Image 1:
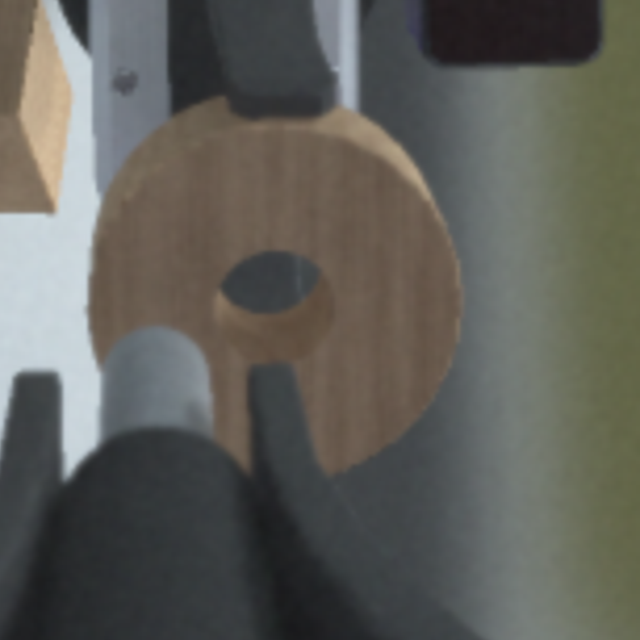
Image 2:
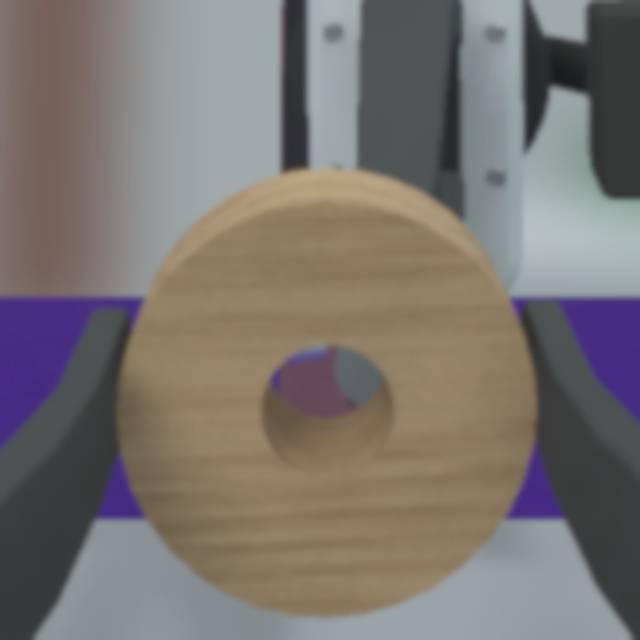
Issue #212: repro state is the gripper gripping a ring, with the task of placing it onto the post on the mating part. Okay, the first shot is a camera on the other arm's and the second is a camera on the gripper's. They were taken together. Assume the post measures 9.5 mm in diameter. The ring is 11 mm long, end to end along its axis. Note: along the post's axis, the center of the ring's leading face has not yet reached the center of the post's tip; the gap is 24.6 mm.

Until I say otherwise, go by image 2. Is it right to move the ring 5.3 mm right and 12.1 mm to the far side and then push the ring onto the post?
No. Tilt the ring's tail end 6° left, pivoting on its leading end. Then make that move, and push it straight on.

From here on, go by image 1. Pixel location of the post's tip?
(154, 380)

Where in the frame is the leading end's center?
(275, 307)

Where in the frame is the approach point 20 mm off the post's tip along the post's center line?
(152, 298)

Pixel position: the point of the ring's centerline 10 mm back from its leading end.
(267, 265)

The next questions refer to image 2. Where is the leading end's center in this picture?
(327, 357)

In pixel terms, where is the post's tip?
(373, 370)

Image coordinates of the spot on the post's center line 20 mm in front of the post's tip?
(361, 457)

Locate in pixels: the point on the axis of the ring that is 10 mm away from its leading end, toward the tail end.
(327, 405)

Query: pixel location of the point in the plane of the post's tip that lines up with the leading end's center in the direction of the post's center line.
(347, 267)

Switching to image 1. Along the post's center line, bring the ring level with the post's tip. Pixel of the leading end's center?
(300, 410)
